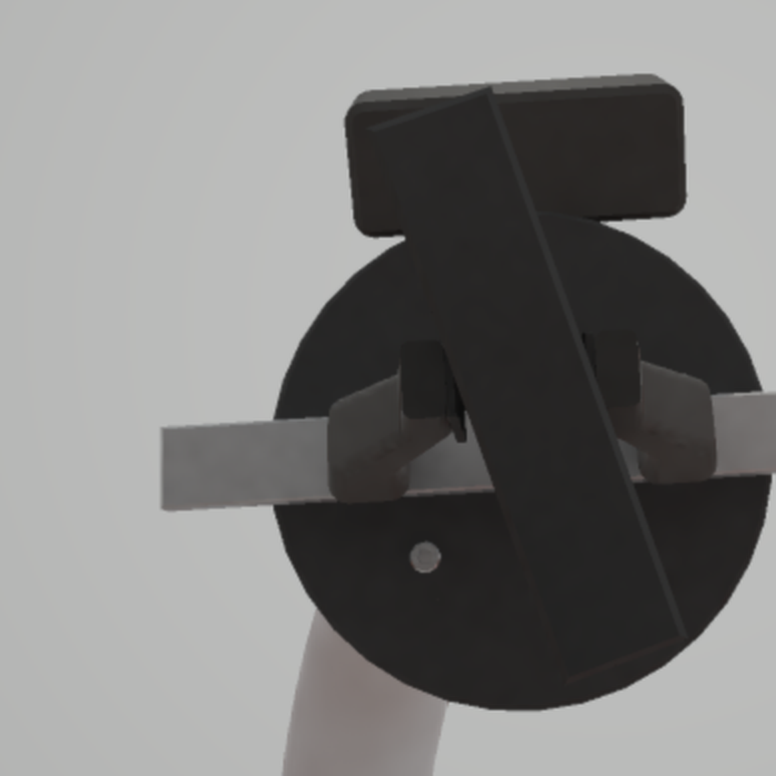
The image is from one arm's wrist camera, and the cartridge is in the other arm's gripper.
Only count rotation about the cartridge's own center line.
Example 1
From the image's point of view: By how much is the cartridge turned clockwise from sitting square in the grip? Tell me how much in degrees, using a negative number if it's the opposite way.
-16.5
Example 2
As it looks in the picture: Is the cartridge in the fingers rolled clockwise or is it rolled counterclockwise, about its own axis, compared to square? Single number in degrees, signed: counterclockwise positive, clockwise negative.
16.5
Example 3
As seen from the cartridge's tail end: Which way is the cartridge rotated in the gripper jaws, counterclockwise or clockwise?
Clockwise
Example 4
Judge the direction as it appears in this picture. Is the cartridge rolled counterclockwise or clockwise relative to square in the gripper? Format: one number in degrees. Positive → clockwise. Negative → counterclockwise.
-16.5
